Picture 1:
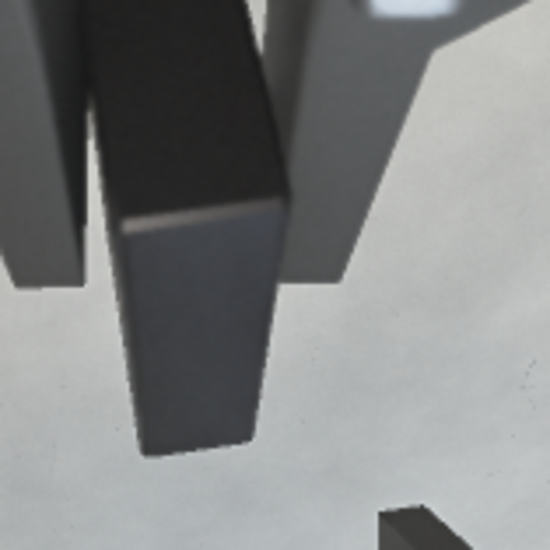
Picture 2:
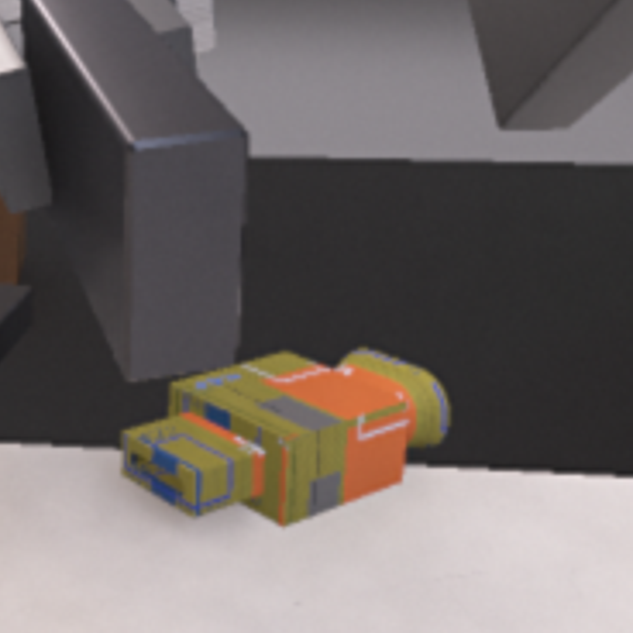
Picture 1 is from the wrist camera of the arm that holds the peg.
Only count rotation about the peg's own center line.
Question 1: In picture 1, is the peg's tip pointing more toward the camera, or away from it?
Away
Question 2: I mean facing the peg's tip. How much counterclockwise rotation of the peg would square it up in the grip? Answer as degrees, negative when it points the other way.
+8
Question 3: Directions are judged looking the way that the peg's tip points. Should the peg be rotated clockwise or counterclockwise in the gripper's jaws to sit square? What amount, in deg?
Clockwise, 8°
